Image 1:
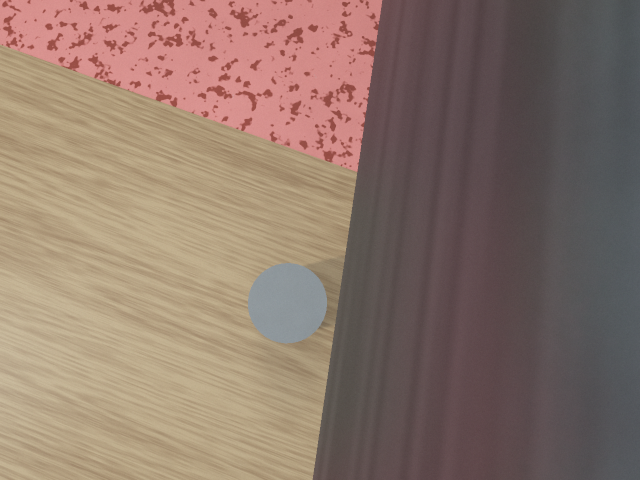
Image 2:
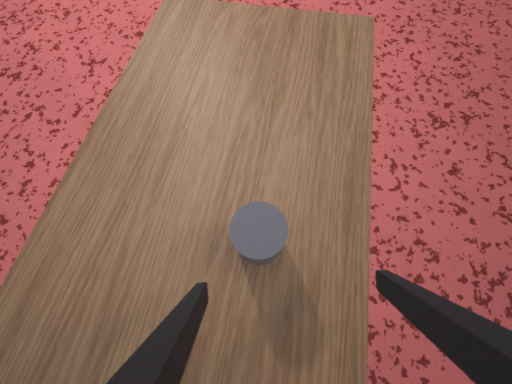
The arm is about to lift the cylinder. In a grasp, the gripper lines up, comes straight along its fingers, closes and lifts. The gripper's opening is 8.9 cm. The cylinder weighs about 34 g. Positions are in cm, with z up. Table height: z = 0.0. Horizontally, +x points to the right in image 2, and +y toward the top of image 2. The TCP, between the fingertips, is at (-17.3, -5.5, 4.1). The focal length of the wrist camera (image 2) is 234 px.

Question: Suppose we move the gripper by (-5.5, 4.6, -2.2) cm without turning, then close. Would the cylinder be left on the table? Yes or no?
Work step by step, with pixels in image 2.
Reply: Open fingertips: (140, 218) and (268, 210)
Their height above the table: 1.9 cm
Way in: a finger hits the cylinder at (277, 222).
Answer: Yes

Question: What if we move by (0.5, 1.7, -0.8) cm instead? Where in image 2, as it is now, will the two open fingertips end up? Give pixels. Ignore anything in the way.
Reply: (221, 258) and (372, 248)

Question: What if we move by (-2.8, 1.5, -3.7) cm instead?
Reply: (180, 267) and (307, 258)

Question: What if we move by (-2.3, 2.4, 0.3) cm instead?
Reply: (168, 243) and (327, 232)

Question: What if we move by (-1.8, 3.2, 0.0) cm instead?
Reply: (181, 231) and (334, 221)

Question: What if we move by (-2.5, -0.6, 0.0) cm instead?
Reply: (159, 304) and (330, 292)

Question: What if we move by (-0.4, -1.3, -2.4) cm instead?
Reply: (207, 314) and (355, 304)

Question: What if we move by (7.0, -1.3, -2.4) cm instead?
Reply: (331, 314) and (478, 304)
